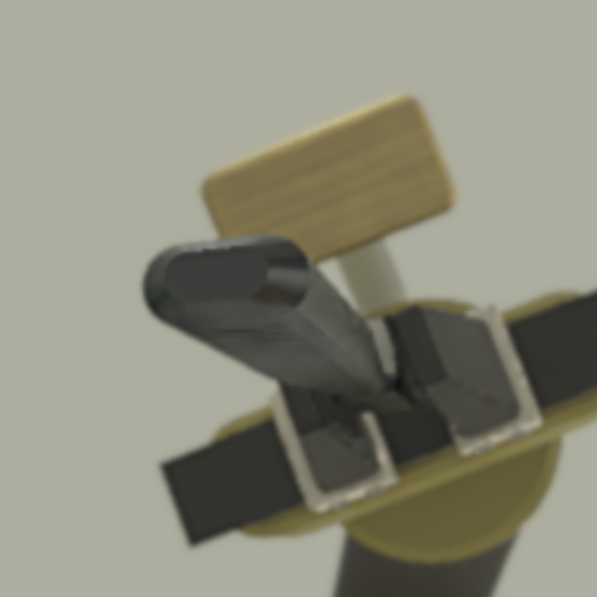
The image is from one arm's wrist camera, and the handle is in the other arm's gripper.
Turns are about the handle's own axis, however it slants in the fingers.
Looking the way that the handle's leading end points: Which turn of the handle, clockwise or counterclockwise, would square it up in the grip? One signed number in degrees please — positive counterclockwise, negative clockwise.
-16
